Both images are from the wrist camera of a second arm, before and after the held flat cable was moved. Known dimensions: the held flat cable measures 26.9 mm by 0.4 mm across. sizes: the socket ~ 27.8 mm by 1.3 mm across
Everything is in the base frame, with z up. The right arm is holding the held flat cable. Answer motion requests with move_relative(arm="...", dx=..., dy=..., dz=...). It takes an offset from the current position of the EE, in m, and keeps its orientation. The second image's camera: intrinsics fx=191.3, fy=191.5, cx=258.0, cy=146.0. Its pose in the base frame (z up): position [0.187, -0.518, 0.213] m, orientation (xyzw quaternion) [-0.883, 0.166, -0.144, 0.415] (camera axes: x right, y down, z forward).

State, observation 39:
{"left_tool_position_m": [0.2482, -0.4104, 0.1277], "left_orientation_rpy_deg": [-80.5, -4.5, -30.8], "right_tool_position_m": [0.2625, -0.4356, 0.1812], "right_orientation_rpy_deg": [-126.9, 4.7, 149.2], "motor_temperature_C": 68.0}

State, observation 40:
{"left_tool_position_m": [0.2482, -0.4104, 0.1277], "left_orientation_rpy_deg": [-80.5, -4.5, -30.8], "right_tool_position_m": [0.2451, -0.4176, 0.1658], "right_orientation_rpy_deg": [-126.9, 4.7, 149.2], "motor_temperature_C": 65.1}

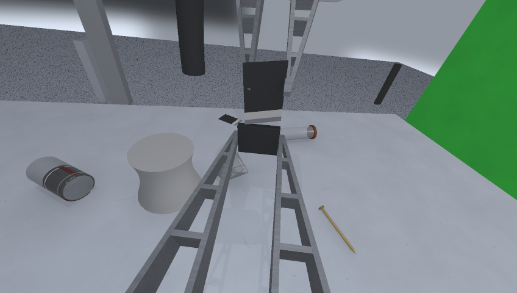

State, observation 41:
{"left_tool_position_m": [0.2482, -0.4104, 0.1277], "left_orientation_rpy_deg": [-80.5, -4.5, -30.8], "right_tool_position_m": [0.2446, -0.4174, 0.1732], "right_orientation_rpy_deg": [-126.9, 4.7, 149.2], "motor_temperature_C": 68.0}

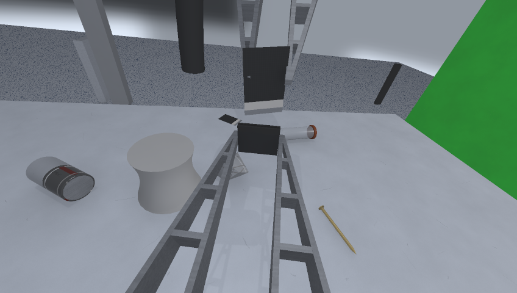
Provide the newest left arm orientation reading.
[-80.5, -4.5, -30.8]
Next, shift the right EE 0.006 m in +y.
move_relative(arm="right", dx=0.0000, dy=0.0060, dz=0.0000)
